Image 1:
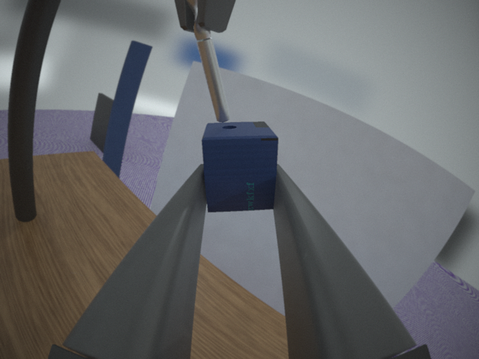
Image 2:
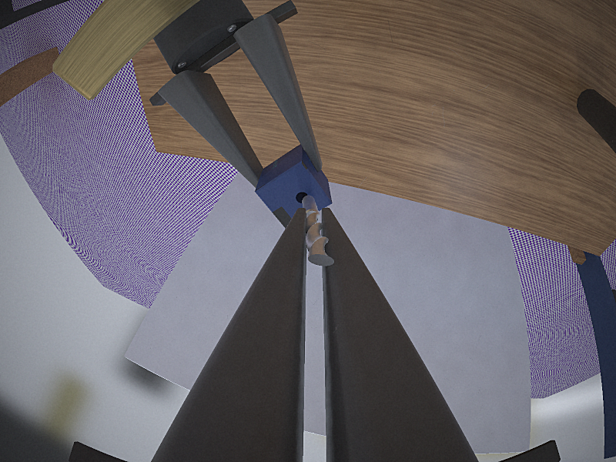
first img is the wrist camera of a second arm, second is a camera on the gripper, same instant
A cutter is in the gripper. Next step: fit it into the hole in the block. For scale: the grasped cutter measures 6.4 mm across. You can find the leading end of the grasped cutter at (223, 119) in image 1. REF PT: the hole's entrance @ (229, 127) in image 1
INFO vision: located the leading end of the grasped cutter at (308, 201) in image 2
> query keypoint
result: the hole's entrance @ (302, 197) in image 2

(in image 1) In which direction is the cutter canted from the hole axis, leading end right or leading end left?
right

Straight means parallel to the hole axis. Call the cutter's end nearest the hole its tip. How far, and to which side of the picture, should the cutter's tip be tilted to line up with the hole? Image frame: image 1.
10.6° to the left

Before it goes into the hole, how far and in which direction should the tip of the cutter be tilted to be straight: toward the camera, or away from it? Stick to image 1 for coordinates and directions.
14.3° toward the camera

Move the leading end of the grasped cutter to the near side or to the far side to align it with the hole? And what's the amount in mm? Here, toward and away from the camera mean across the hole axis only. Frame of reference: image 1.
near side, 2.2 mm

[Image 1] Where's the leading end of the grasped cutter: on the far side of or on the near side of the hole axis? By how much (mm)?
far side, 2.2 mm

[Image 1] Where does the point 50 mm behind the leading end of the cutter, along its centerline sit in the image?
(196, 10)

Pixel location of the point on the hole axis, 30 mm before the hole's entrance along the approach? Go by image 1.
(228, 60)

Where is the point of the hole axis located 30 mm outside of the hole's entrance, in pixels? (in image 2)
(301, 228)

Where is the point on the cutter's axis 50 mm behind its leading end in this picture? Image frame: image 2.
(313, 224)

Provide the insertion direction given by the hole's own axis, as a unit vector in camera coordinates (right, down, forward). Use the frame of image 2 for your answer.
[-0.01, -0.54, 0.84]

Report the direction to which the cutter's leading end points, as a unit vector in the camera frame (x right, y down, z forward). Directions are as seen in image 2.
[-0.03, -0.26, 0.96]

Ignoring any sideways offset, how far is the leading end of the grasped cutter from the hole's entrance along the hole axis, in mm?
3.1 mm

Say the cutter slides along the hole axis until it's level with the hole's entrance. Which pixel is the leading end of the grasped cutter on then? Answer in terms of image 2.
(308, 198)

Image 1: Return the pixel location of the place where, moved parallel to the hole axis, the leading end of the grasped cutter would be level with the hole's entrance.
(223, 126)

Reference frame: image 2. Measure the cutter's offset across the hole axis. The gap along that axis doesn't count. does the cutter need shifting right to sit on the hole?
no

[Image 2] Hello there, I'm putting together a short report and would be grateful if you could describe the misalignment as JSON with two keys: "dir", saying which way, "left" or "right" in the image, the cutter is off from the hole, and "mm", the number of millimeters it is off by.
{"dir": "right", "mm": 3.3}
